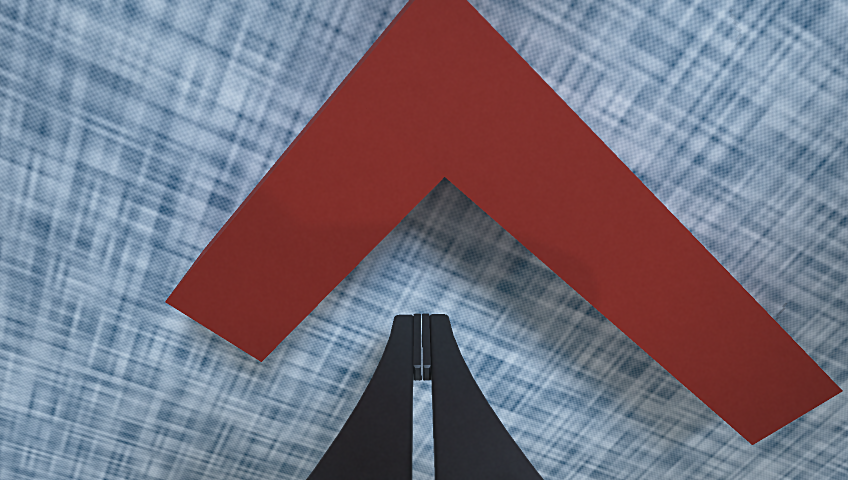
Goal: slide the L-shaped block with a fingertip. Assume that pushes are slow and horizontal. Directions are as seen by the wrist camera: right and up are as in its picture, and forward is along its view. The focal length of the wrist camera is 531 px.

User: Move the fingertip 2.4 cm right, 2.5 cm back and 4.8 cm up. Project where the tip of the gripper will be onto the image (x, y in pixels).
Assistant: (540, 101)

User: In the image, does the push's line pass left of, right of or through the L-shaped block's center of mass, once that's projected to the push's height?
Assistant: Left of it

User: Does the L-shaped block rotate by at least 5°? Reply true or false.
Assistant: true
